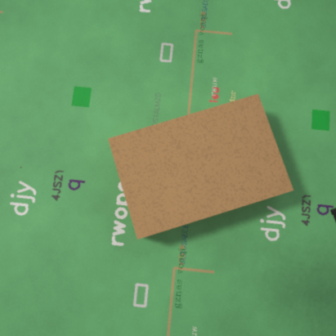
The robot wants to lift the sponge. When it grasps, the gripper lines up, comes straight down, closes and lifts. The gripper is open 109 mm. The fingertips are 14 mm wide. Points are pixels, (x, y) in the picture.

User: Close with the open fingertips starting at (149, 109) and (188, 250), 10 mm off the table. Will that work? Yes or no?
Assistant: Yes
